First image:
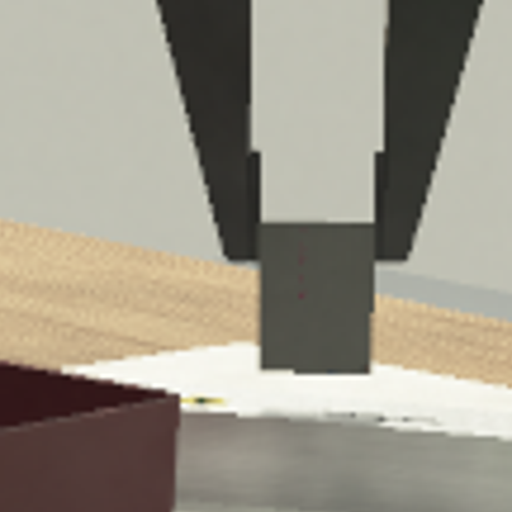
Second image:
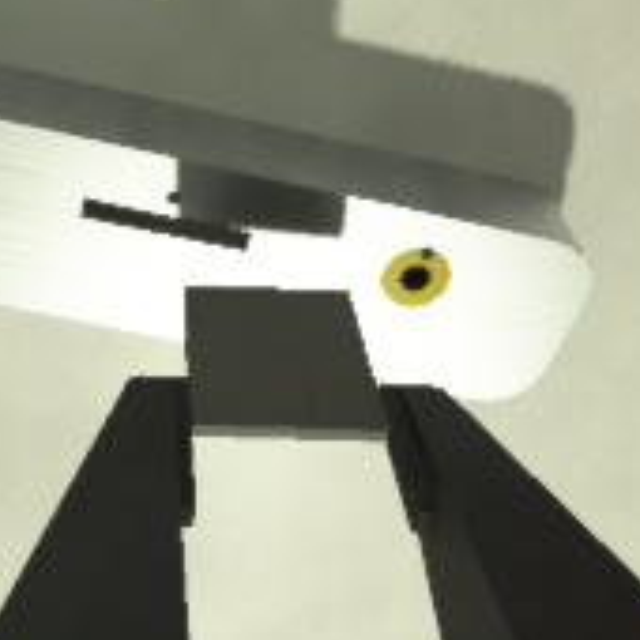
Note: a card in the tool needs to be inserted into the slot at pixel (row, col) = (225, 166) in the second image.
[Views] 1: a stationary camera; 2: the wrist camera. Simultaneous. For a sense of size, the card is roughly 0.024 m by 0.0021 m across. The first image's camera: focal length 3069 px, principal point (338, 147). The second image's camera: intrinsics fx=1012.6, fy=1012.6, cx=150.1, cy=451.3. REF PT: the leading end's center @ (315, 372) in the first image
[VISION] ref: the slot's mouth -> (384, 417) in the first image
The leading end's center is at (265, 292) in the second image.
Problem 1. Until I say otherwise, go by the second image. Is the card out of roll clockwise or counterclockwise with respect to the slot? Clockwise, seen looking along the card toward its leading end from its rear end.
counterclockwise
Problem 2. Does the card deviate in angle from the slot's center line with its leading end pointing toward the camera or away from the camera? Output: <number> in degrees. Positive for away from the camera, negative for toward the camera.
1
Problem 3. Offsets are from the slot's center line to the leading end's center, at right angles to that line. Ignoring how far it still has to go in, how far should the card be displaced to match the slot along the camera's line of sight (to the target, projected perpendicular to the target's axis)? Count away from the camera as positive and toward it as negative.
-6.8 mm
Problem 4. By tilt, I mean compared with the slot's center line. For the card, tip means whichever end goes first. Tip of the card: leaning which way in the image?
Left
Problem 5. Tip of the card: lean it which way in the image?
Right
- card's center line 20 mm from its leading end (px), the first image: (316, 278)
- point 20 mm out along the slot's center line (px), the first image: (390, 323)
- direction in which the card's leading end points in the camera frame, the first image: [-0.01, 0.99, 0.11]
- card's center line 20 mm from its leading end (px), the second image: (279, 374)
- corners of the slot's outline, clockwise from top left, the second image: (83, 197), (253, 233), (247, 252), (79, 217)
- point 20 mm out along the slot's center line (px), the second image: (161, 300)
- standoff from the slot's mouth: 7.7 mm
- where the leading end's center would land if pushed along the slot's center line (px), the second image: (263, 264)
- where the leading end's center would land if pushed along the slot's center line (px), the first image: (313, 408)
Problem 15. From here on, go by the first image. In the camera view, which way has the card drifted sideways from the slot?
To the left
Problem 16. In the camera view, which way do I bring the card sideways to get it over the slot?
To the right
